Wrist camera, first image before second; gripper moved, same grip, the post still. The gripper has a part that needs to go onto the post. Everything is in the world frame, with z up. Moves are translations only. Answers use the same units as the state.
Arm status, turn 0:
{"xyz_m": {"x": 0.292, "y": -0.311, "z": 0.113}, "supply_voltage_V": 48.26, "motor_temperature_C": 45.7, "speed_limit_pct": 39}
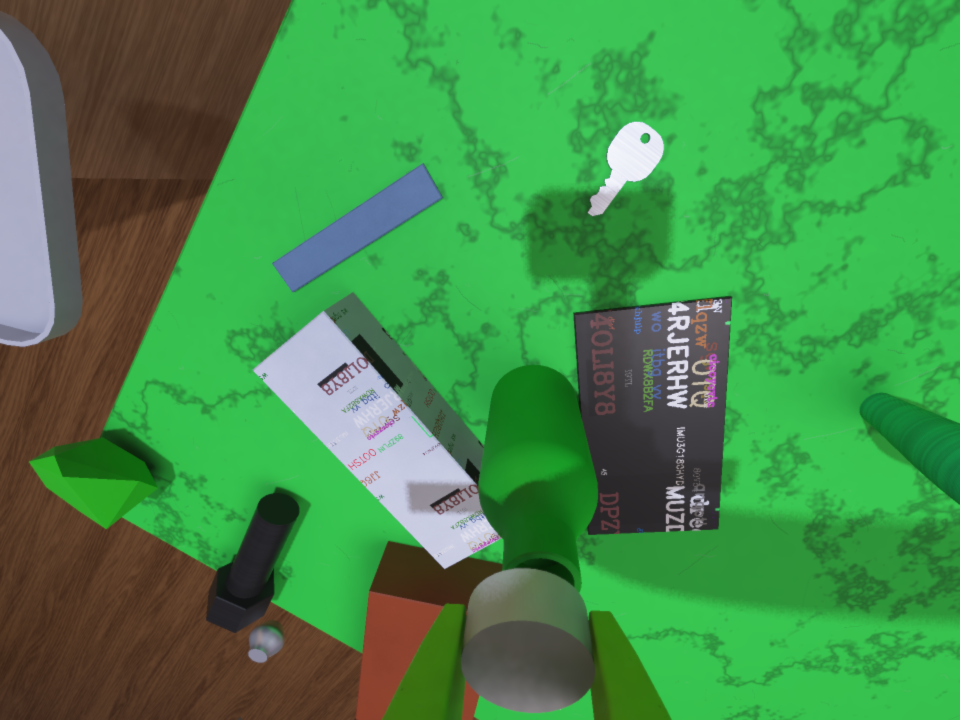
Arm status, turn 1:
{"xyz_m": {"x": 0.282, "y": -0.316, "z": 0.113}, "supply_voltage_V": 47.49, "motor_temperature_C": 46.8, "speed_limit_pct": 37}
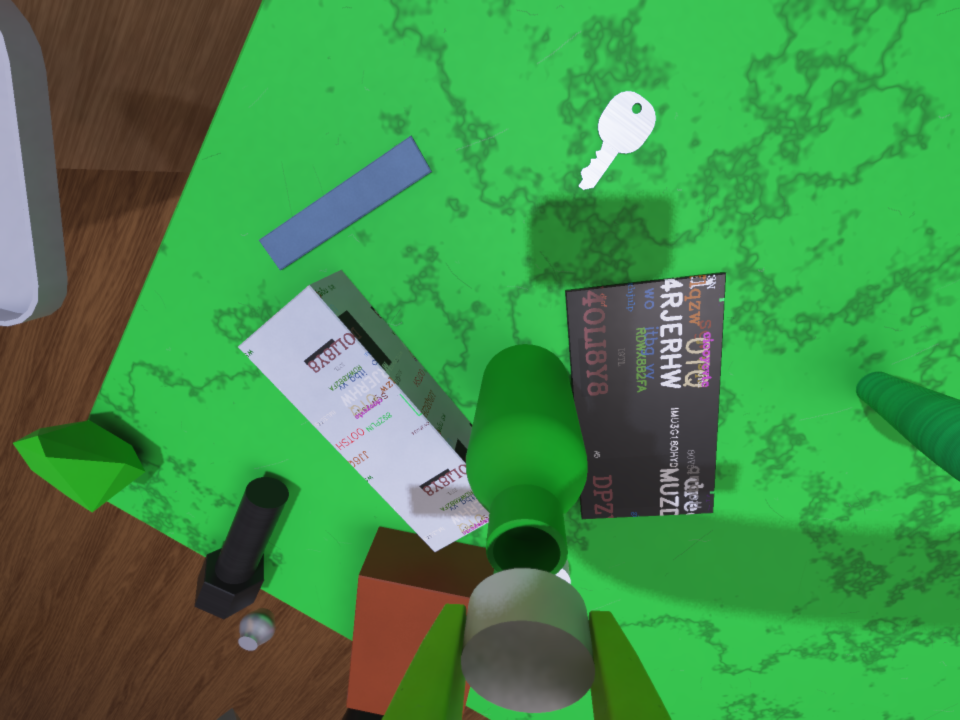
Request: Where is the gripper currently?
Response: {"x": 0.282, "y": -0.316, "z": 0.113}

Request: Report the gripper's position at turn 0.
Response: {"x": 0.292, "y": -0.311, "z": 0.113}

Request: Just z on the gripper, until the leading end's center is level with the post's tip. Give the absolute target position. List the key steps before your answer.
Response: Now at {"x": 0.282, "y": -0.316, "z": 0.113}
Move by {"x": 0.000, "y": 0.000, "z": -0.018}
x: 0.282 + 0.000 = 0.282
y: -0.316 + 0.000 = -0.316
z: 0.113 - 0.018 = 0.095
Answer: {"x": 0.282, "y": -0.316, "z": 0.095}
